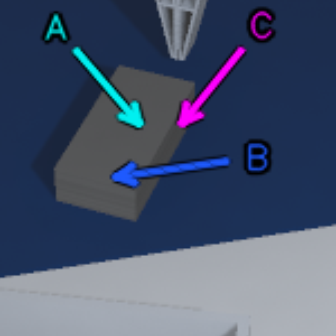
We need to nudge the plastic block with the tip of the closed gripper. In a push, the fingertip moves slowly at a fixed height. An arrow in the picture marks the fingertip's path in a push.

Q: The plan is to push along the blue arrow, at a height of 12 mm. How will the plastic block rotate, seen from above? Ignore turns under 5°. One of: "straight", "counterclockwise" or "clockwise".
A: clockwise
